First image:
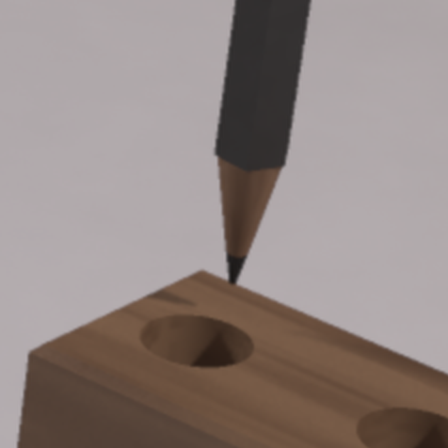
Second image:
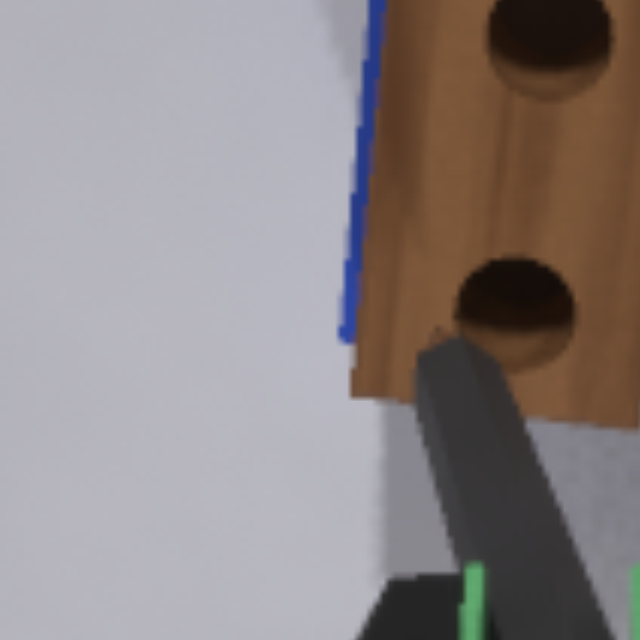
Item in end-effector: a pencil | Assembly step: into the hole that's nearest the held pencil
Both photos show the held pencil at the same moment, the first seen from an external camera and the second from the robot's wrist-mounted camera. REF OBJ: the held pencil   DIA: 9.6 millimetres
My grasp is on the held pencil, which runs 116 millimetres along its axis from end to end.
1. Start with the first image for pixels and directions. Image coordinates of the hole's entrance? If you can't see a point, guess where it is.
(196,340)

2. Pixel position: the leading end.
(232,282)

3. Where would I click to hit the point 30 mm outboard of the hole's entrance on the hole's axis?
(230,105)

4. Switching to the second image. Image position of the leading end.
(439,331)

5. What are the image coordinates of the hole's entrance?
(515,315)

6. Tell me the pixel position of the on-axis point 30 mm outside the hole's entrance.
(504,414)

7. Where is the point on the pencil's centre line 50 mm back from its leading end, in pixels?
(488,479)

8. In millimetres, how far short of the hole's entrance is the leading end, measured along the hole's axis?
4.6 mm

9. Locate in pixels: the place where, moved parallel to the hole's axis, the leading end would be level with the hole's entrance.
(441,317)

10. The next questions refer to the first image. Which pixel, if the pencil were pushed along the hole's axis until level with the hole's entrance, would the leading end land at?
(227,316)

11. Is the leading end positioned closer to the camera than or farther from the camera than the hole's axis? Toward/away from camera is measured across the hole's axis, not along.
farther

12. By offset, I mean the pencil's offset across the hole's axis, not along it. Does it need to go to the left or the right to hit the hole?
left

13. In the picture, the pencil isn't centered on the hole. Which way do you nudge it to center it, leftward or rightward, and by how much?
Leftward, 3.2 mm

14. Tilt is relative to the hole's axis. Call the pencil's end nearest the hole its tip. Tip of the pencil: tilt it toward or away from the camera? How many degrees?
Toward, 9.8°

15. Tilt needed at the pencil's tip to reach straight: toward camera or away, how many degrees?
Toward, 9.8°

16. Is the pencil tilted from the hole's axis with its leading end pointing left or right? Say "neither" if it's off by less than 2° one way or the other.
neither
